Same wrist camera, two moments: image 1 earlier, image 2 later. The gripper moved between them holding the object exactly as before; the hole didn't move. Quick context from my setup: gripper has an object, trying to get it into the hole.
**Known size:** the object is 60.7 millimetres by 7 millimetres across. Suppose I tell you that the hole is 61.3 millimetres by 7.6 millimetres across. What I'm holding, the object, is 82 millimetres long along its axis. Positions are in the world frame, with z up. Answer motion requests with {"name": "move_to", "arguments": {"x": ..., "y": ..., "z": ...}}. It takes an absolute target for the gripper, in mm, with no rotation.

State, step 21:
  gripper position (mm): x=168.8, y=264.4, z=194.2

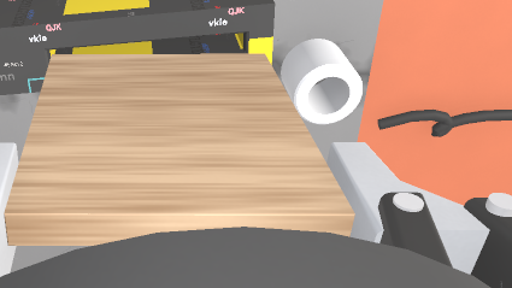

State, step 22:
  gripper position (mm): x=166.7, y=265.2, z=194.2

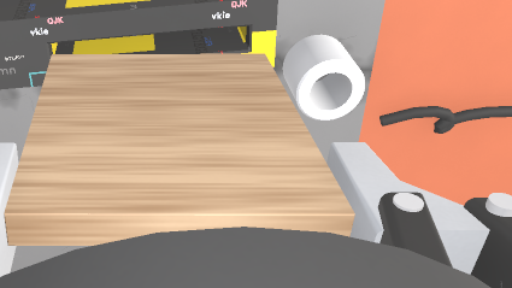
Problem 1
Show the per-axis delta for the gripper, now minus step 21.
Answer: x=-2.1, y=0.8, z=0.0
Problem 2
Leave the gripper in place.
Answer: {"name": "move_to", "arguments": {"x": 166.7, "y": 265.2, "z": 194.2}}
